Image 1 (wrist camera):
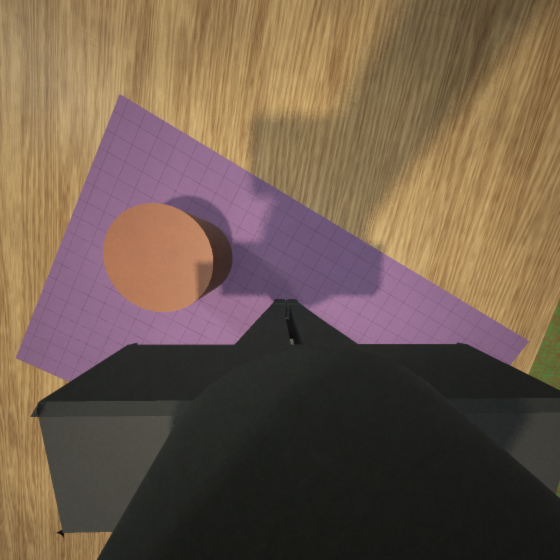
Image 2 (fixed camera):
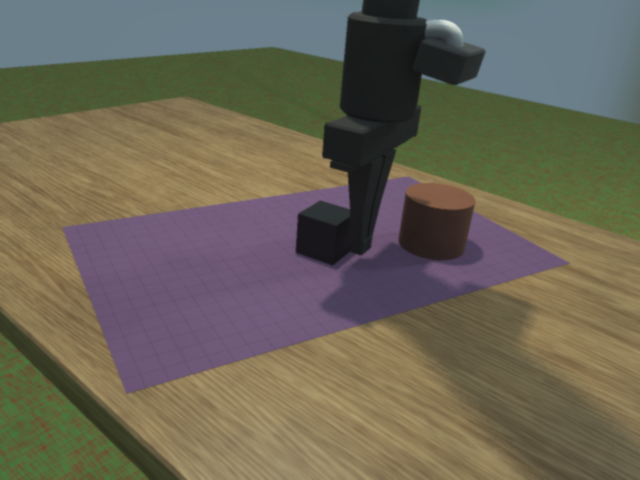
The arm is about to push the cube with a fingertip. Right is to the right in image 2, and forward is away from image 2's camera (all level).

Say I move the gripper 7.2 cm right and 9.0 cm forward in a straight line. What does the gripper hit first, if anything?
The cylinder
